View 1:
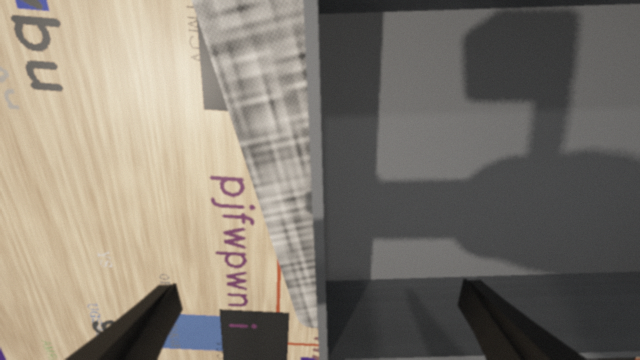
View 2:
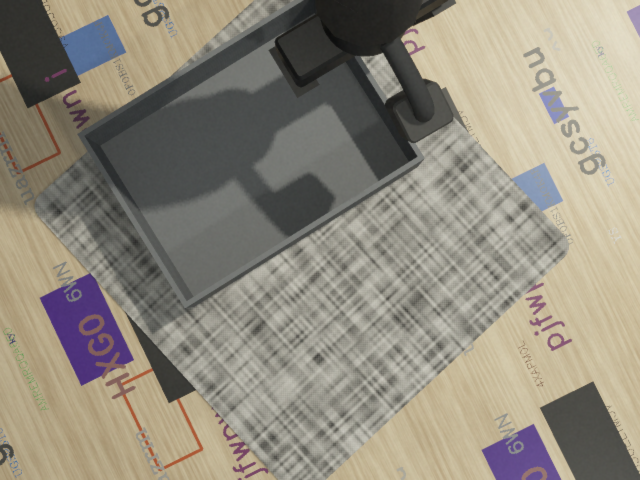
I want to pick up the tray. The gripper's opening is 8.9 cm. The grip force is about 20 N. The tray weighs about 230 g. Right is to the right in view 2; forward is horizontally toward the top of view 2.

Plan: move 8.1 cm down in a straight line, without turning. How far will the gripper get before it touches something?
About 7.5 cm
